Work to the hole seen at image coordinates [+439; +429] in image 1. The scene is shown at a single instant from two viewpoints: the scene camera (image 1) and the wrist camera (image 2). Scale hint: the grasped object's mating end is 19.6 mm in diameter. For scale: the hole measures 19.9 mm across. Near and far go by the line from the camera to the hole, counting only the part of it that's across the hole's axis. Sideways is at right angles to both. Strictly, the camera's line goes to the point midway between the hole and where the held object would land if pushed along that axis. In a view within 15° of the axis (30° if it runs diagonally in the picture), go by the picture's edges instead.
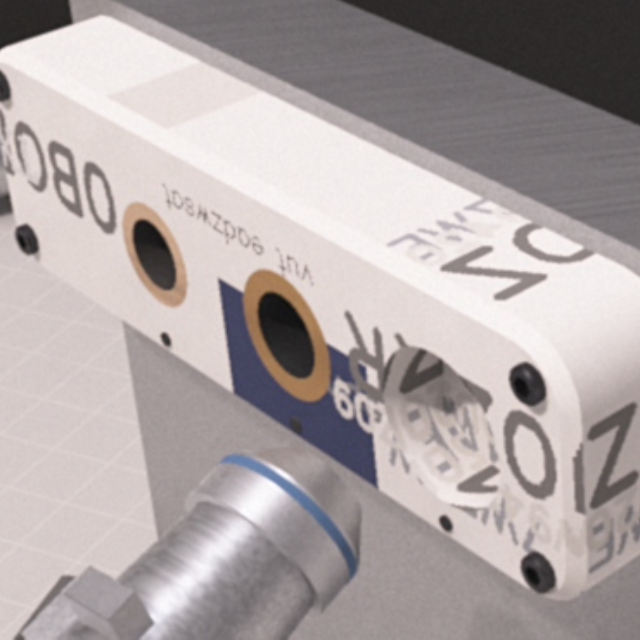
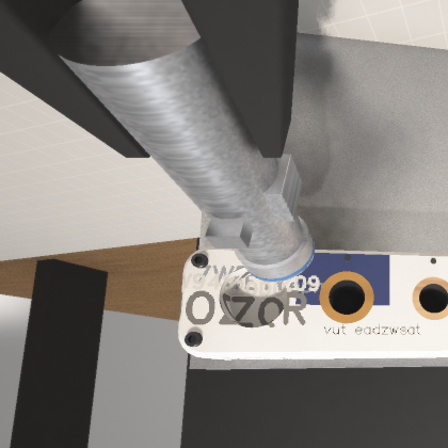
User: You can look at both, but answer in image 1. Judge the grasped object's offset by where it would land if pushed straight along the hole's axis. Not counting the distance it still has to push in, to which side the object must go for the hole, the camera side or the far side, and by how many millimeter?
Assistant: To the camera side, 14.0 mm.
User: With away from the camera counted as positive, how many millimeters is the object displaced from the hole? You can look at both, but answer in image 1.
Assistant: 14.0 mm
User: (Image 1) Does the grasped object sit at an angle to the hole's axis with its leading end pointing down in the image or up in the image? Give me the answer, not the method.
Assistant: up
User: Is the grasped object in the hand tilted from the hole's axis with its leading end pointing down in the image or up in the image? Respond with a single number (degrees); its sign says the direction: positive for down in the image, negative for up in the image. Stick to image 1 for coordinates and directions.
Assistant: -18
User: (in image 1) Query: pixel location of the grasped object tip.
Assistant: [319, 482]
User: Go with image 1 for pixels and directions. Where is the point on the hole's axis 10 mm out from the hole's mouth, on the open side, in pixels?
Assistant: [367, 469]
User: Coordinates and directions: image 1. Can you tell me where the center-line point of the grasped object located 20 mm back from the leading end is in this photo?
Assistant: [197, 617]
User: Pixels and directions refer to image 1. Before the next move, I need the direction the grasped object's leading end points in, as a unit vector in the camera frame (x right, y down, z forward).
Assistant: [0.56, -0.62, 0.55]
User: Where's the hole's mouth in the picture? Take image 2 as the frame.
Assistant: [253, 295]
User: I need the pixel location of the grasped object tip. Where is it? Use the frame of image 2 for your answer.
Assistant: [286, 262]
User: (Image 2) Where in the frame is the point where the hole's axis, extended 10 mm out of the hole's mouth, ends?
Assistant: [241, 288]
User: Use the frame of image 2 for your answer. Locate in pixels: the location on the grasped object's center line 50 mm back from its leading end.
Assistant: [179, 88]
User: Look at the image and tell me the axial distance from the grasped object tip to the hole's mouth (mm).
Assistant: 8.7 mm
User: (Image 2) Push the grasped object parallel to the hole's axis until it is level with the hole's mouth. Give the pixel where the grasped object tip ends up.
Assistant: [292, 271]
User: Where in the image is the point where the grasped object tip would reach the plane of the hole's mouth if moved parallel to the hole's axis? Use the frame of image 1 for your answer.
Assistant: [380, 449]
